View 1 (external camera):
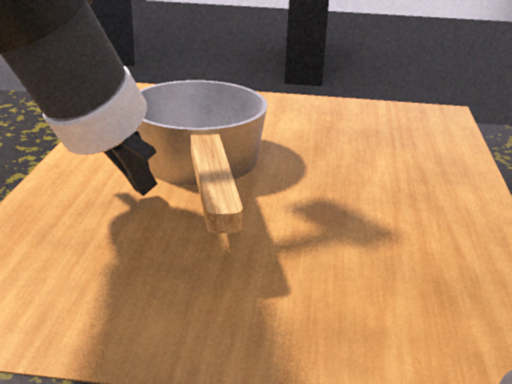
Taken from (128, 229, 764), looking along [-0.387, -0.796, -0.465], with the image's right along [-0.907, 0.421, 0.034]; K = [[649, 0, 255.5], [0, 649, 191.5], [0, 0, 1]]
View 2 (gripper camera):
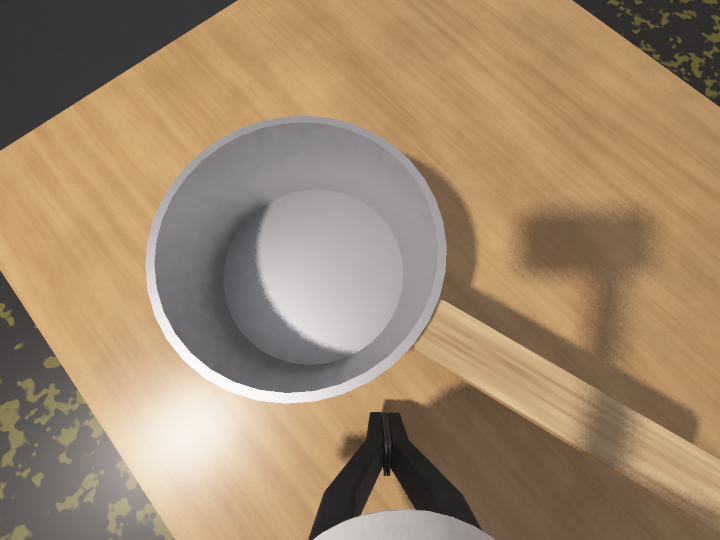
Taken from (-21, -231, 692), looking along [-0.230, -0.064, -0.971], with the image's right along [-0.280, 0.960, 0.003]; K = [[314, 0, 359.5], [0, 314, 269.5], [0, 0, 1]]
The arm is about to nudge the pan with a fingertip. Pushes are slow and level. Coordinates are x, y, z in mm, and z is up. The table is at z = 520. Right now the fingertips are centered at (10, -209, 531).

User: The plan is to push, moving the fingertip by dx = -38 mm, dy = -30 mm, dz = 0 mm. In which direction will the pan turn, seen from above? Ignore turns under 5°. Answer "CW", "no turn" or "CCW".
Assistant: no turn

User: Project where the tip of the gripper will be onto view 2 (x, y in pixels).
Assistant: (347, 329)

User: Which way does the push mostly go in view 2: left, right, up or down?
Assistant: up
